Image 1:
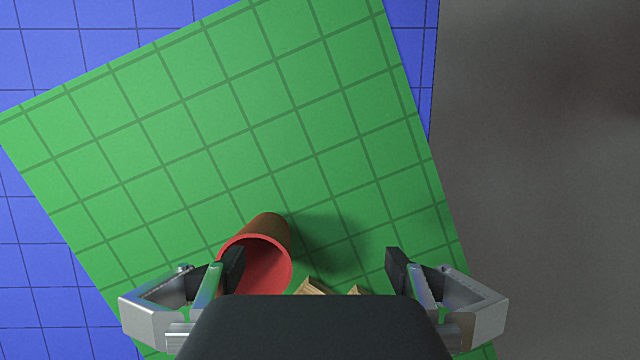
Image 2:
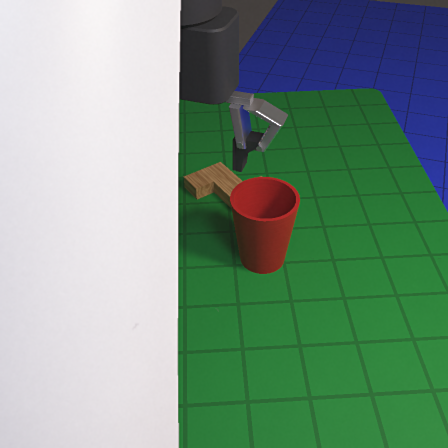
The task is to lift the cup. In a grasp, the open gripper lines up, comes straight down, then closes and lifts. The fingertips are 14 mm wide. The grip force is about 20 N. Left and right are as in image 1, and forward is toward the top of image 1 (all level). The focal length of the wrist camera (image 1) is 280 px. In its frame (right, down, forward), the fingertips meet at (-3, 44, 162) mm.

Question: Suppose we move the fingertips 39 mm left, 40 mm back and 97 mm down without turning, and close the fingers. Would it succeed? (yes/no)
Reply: no

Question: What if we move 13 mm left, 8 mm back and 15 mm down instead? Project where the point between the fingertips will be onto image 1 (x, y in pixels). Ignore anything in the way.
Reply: (294, 256)

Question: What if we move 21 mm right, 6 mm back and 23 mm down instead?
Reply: (347, 248)

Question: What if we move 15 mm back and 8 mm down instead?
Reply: (315, 272)

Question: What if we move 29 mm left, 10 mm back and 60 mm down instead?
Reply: (279, 231)
